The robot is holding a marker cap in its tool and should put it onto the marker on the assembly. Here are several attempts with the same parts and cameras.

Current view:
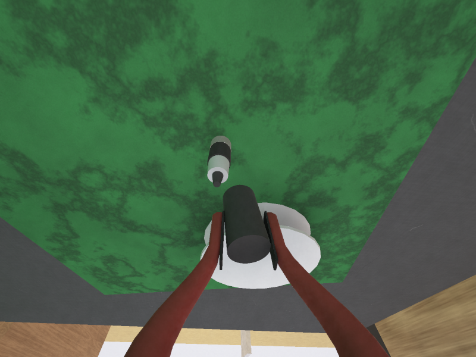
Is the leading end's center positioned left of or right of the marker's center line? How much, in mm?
12 mm right
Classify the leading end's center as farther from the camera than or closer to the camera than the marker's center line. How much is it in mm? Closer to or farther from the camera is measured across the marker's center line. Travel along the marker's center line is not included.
0 mm
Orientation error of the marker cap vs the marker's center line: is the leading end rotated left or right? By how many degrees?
5° left
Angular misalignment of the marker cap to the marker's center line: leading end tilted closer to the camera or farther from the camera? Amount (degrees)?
5° farther
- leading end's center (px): [238, 197]
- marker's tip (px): [216, 184]
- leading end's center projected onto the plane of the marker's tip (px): [238, 185]

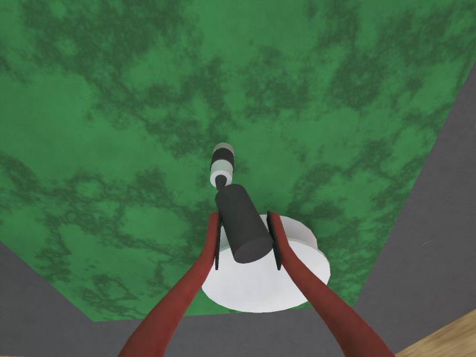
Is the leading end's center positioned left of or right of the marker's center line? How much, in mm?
6 mm right
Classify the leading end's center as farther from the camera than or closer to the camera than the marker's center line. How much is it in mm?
2 mm farther
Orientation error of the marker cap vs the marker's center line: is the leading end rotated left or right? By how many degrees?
17° left
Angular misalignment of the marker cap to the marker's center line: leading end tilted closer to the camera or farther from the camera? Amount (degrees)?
6° closer
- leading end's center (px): [230, 196]
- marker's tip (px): [220, 188]
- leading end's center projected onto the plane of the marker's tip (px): [230, 190]
